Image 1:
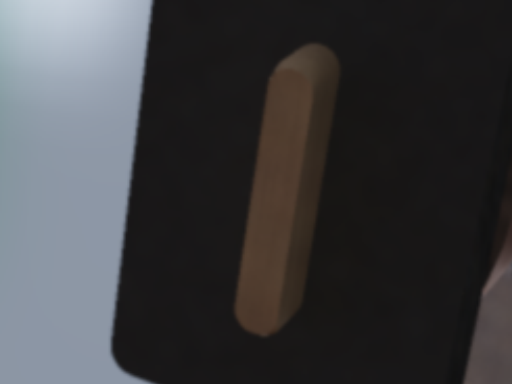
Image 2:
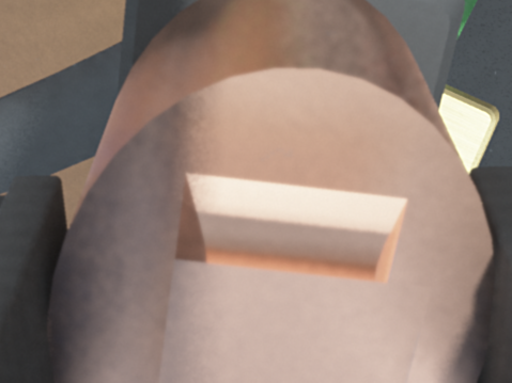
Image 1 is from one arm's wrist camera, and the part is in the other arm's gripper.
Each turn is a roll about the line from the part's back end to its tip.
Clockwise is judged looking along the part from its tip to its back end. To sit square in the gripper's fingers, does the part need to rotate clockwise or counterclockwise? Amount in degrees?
Clockwise, 9°

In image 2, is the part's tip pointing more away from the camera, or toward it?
Away

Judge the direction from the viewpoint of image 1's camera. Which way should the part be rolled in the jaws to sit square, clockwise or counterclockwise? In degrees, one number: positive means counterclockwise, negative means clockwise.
-9

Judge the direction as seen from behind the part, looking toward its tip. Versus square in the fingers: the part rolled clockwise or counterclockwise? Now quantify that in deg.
Clockwise, 9°
